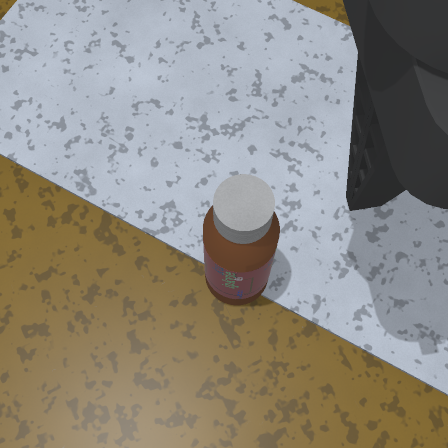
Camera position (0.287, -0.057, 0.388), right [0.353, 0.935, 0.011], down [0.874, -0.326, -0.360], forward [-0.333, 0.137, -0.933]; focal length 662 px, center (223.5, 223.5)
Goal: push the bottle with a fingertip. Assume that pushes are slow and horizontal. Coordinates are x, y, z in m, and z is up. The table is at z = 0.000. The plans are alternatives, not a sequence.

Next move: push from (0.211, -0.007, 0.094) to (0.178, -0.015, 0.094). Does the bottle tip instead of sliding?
Yes.

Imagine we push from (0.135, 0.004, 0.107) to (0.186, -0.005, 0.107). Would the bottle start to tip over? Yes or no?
Yes
